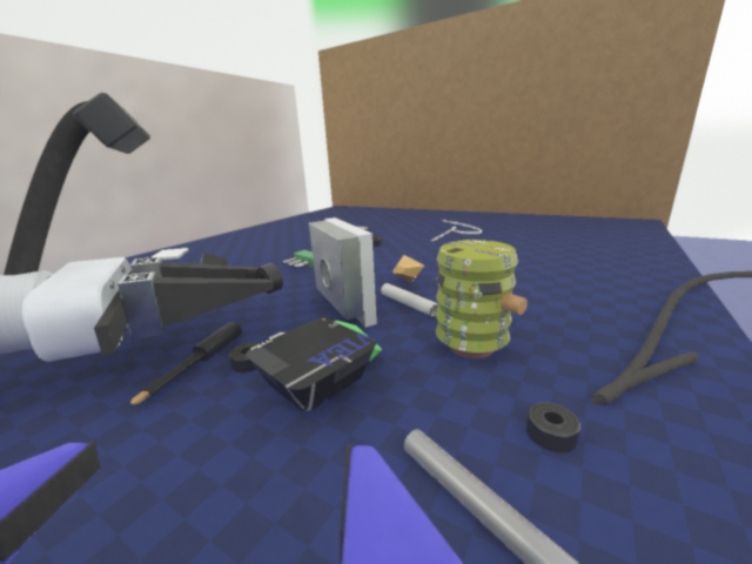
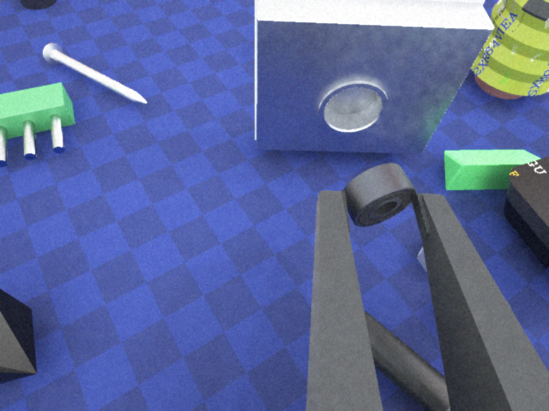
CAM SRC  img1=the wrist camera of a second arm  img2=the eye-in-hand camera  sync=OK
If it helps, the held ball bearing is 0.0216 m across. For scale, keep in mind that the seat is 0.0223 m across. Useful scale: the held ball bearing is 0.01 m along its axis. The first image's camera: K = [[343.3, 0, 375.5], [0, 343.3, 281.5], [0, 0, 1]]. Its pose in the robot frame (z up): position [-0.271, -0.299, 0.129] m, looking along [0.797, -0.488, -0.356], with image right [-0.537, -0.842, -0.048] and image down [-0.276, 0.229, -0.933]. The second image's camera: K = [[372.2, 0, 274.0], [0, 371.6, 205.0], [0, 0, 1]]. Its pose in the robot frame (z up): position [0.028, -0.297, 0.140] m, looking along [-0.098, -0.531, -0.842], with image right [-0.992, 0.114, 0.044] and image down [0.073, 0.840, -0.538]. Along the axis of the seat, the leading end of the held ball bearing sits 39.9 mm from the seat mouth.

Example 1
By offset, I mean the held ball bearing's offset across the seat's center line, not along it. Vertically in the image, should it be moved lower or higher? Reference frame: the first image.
Lower
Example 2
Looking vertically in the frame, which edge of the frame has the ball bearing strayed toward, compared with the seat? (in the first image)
The top edge
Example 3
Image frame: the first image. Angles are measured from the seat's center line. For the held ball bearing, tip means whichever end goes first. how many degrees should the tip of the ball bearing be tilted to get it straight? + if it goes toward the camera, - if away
+18.3°
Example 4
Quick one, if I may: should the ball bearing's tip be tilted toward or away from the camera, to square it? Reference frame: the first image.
Toward
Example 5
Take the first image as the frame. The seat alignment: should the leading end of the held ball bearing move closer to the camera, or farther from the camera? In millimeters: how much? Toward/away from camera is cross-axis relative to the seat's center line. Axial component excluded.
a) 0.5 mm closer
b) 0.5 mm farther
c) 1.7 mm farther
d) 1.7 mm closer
c
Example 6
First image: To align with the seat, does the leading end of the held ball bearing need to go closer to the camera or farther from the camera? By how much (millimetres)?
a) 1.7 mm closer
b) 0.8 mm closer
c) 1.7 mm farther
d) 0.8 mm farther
c
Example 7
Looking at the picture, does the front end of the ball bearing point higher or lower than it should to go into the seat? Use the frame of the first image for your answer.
higher
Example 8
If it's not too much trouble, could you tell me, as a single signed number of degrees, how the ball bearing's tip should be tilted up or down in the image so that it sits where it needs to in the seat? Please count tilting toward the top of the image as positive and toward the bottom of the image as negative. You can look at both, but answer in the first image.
-8.2°
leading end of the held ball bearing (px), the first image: [275, 276]
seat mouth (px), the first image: [324, 273]
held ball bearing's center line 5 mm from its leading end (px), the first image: [269, 278]
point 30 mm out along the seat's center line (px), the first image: [288, 280]
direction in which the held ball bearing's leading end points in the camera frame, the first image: [0.69, -0.32, 0.65]
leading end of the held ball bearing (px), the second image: [370, 184]
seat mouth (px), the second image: [353, 111]
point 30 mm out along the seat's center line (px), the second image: [363, 170]
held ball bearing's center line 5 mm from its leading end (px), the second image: [378, 196]
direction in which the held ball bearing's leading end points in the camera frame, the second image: [-0.34, -0.82, 0.46]
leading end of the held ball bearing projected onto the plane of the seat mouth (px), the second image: [356, 100]
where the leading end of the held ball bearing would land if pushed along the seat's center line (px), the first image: [324, 267]
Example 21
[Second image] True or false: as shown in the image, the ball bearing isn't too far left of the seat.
True
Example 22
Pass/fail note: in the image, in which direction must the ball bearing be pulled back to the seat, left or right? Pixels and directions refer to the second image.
Left
